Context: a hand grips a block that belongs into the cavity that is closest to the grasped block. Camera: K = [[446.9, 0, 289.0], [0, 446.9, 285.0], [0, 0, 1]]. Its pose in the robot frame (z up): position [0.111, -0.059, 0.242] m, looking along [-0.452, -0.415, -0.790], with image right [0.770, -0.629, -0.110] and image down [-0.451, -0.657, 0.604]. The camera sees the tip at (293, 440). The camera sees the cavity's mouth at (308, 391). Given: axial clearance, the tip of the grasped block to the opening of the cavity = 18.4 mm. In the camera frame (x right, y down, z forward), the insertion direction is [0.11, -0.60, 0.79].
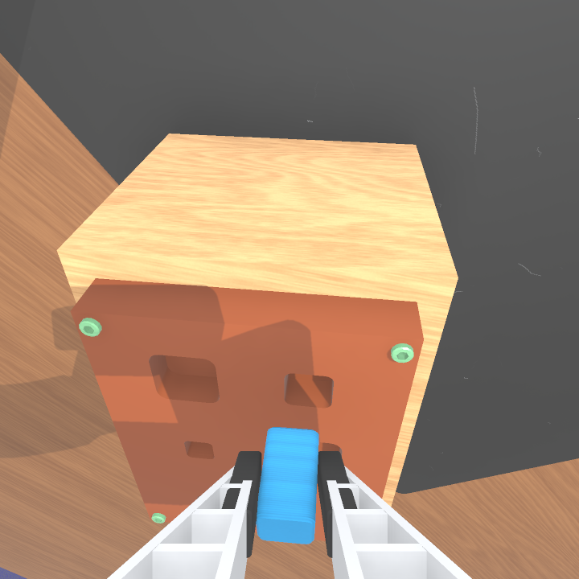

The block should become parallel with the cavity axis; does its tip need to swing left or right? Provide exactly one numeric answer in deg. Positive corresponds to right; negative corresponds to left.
1.4
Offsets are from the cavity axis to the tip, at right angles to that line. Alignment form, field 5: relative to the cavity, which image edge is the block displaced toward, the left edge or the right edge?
Left edge
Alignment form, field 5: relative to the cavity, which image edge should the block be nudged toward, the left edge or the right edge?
Right edge
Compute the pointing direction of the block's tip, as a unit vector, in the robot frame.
[0.01, 0.04, -1.00]
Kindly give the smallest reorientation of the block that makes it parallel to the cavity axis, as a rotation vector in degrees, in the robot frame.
[-2, 0, 0]
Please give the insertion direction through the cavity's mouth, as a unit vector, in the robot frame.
[0.00, 0.00, -1.00]
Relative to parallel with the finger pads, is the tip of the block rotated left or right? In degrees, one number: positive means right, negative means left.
5.0
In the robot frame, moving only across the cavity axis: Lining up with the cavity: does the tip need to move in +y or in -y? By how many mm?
-y, 0.7 mm
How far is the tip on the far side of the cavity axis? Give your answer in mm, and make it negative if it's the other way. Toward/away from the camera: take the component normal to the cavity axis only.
1.9
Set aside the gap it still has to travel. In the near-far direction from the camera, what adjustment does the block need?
Move it nearer the camera.
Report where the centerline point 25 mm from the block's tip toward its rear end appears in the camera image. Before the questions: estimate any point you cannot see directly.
(285, 525)
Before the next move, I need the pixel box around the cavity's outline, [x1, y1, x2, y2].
[284, 372, 334, 408]
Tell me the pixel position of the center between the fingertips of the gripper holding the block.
(289, 468)
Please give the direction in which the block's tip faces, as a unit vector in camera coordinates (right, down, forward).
[0.09, -0.63, 0.77]
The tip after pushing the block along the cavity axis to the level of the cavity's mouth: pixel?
(298, 393)
